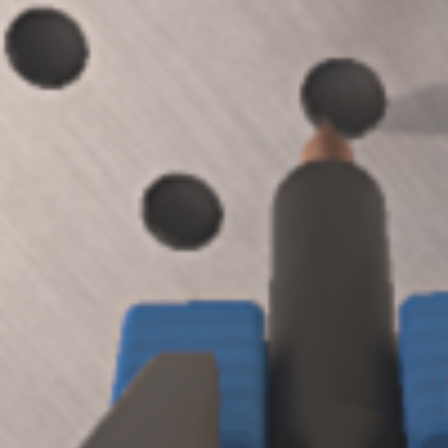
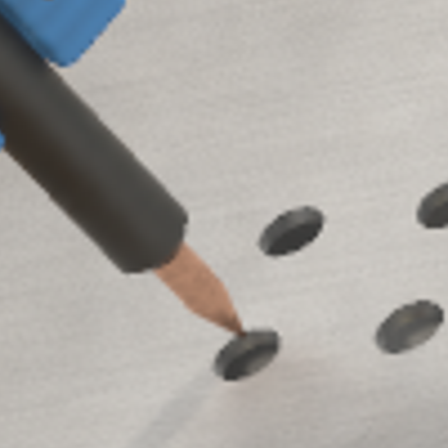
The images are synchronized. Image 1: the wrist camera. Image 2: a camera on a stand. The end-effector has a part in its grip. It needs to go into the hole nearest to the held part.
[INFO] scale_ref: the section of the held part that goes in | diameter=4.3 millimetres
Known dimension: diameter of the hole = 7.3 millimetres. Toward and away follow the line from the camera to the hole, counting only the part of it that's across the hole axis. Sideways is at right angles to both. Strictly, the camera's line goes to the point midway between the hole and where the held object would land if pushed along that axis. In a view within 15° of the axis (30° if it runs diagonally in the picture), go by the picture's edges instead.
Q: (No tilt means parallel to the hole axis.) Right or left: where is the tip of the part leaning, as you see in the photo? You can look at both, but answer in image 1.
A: left
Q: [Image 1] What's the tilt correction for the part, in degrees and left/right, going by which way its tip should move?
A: 12° right
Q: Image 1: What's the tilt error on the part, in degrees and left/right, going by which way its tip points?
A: 12° left
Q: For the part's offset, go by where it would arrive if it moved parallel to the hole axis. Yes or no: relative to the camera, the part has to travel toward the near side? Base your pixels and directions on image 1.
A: Yes
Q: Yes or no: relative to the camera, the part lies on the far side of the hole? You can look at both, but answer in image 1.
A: Yes
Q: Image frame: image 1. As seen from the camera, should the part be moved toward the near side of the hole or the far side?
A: near
